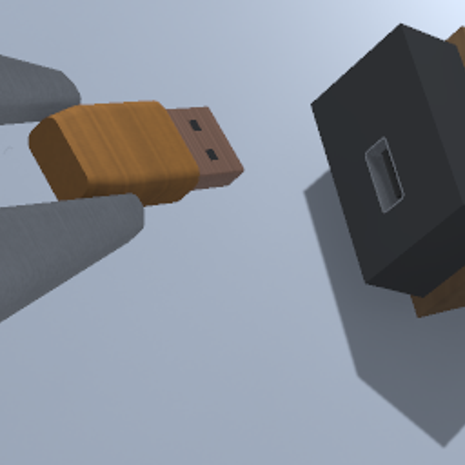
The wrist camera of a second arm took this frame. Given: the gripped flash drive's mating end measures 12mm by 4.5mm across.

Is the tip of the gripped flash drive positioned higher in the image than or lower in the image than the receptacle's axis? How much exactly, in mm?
Lower, 3.3 mm
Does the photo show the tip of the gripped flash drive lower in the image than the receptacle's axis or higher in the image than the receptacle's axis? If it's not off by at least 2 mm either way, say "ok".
Lower
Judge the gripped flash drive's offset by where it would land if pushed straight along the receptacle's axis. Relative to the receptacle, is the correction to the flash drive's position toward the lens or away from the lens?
Away from the lens
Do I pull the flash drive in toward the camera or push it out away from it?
Push it out away from the camera, 3.2 mm.
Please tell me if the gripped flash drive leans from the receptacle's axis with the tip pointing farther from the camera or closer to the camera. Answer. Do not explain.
Farther
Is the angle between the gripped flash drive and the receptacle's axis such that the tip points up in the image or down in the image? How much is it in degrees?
Up, 14°
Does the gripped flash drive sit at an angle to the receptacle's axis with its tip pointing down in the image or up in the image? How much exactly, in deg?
Up, 14°
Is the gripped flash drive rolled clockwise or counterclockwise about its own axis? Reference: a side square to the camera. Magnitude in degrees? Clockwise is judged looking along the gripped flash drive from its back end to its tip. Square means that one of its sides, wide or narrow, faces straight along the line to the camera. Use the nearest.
Counterclockwise, 30°
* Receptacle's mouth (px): (384, 174)
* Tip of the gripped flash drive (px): (218, 146)
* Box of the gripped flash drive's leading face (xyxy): [190, 105, 246, 186]
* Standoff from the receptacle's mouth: 37.3 mm
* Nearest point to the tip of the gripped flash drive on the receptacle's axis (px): (212, 121)
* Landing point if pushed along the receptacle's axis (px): (391, 197)
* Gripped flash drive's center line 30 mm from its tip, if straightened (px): (52, 96)
